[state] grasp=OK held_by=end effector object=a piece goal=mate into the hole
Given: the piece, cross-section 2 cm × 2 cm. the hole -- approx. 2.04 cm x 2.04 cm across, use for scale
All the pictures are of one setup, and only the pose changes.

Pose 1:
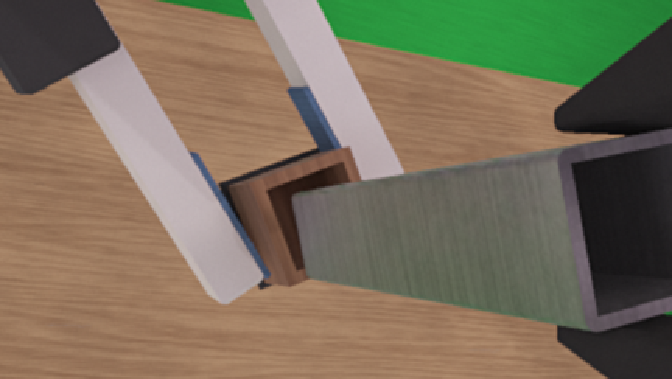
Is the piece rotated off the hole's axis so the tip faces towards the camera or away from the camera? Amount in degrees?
Away, 4°

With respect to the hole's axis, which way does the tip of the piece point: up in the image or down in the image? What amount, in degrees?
0°

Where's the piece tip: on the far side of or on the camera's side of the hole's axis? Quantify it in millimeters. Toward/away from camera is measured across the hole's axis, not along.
Far side, 1.4 mm
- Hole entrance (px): (320, 215)
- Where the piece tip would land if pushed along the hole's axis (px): (326, 228)

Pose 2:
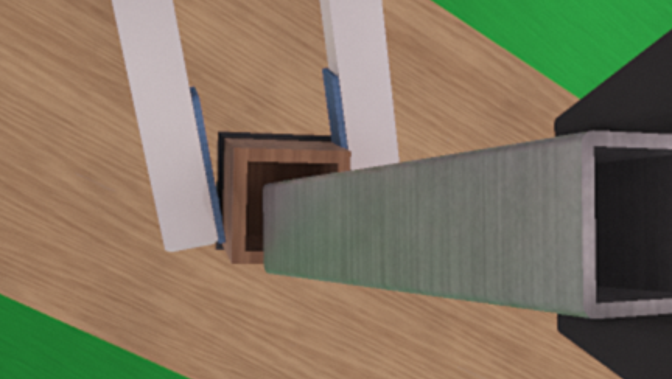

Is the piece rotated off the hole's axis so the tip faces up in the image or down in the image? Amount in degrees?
Down, 10°

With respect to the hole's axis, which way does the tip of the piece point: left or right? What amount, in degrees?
Left, 9°

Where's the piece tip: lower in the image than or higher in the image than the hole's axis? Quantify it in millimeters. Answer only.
Lower, 4.5 mm
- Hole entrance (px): (292, 207)
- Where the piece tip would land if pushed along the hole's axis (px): (304, 225)

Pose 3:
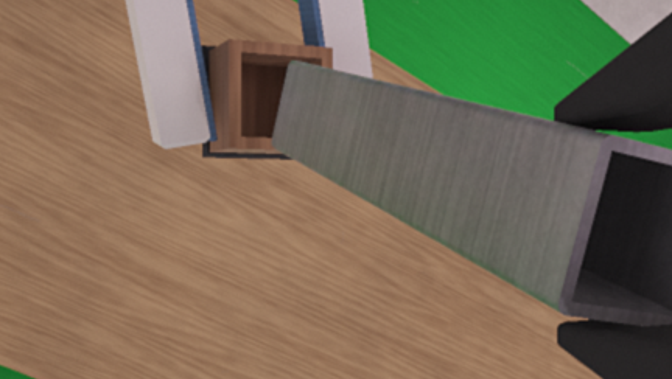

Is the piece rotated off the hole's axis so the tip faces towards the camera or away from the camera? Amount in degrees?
Away, 5°

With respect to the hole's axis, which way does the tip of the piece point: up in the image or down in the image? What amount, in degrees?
Up, 10°
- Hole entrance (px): (282, 96)
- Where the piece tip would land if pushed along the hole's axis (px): (289, 121)

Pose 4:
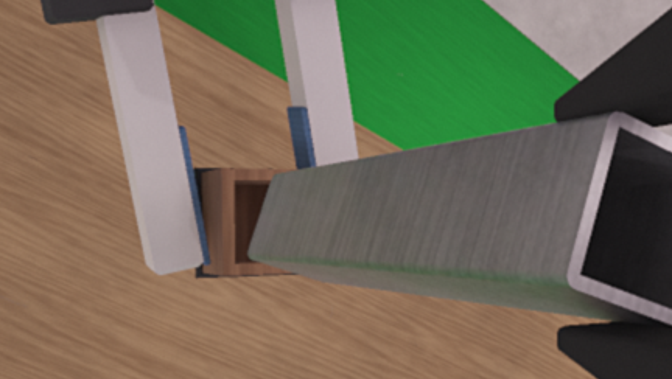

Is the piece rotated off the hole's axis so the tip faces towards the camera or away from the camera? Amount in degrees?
0°

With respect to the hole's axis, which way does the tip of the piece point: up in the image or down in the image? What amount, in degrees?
0°

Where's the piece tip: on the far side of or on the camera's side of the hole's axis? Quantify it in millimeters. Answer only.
Camera's side, 1.8 mm
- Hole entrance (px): (275, 221)
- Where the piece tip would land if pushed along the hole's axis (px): (268, 229)

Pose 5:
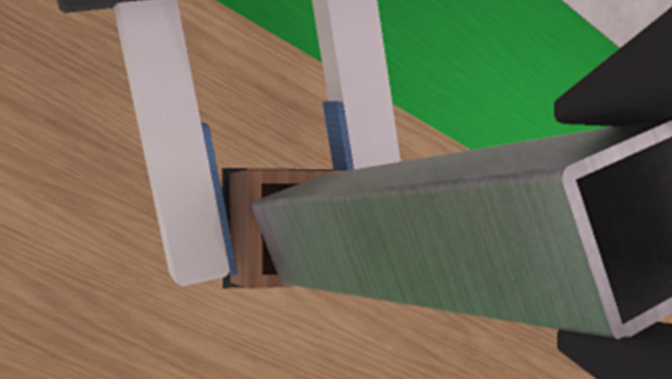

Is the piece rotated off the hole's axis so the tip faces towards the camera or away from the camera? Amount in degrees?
Towards, 3°

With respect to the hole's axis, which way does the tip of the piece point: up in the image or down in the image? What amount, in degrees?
Down, 1°

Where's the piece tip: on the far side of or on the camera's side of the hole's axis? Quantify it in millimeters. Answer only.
Camera's side, 0.1 mm
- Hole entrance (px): (306, 228)
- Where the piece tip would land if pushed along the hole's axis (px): (306, 228)

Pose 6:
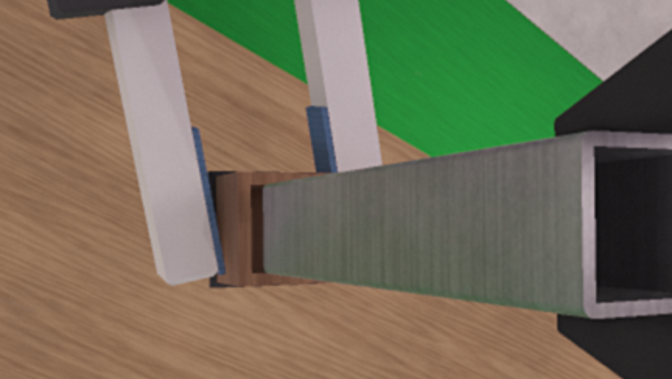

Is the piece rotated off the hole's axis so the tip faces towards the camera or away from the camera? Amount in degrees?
0°

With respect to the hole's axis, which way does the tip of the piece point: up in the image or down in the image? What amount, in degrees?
0°

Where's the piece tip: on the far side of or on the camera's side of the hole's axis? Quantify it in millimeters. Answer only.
0.0 mm
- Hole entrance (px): (294, 228)
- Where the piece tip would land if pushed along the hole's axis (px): (294, 228)

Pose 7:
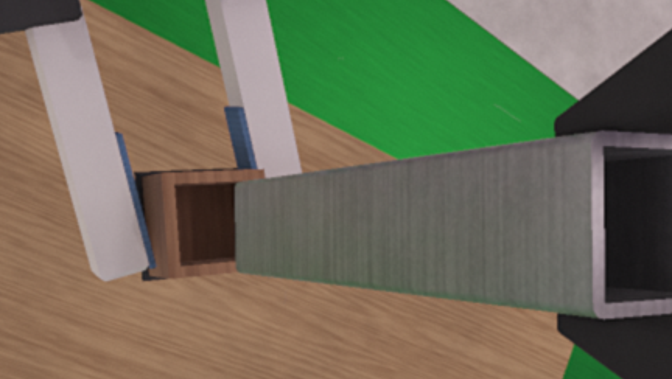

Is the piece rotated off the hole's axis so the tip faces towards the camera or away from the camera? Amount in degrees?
0°

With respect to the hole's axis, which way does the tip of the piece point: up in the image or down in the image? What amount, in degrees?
0°

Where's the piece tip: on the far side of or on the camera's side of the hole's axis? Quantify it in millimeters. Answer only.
Far side, 3.0 mm
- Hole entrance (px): (218, 222)
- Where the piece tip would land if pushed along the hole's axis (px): (229, 227)

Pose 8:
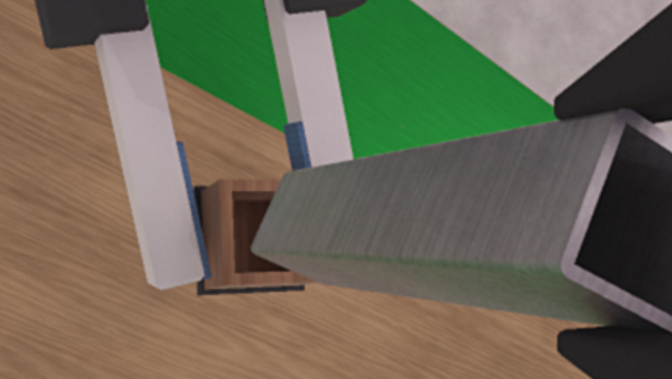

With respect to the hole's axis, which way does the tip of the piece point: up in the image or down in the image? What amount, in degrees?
Up, 6°

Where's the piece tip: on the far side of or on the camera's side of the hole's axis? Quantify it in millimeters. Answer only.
Camera's side, 0.9 mm
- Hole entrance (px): (274, 231)
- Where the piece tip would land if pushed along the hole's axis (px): (273, 239)
